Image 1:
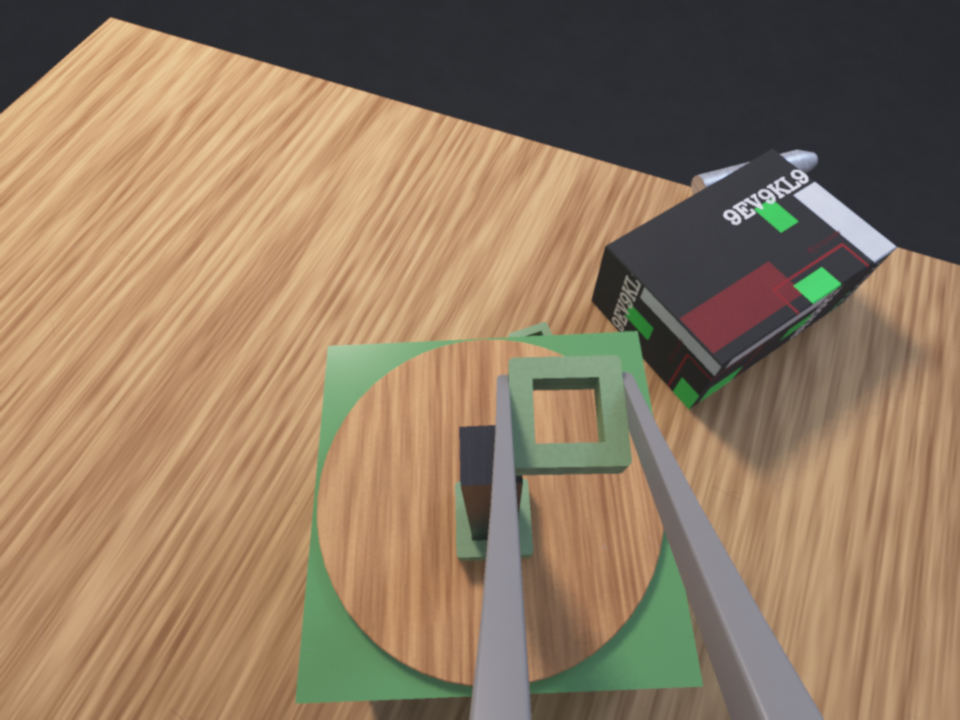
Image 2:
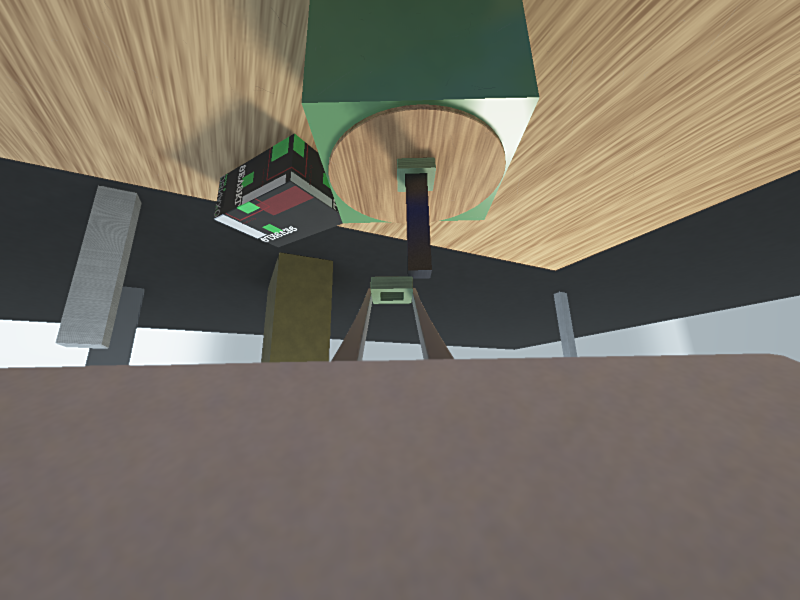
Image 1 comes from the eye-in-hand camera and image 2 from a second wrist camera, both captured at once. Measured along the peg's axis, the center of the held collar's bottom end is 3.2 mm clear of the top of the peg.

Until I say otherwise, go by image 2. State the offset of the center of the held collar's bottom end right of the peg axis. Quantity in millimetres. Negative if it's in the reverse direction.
-13.2
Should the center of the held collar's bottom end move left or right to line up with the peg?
Right
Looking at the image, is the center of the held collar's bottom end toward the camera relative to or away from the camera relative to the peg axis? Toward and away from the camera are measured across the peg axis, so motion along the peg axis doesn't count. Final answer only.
Away
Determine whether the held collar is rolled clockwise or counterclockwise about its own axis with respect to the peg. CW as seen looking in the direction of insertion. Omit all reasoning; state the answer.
Clockwise
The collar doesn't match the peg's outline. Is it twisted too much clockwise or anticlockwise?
clockwise
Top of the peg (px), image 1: x=490, y=454
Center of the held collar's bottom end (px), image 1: x=564, y=420
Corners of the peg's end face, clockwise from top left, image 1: x=458, y=426, x=518, y=423, x=523, y=482, x=460, y=485
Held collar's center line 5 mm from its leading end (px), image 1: x=567, y=411
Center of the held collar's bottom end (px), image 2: x=391, y=284
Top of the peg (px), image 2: x=419, y=274
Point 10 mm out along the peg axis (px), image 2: x=420, y=294
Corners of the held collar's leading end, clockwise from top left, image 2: x=370, y=276, x=412, y=275, x=410, y=291, x=373, y=292
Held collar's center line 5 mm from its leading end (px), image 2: x=392, y=294
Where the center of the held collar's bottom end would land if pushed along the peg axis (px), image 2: x=391, y=278
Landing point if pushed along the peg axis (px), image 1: x=562, y=426
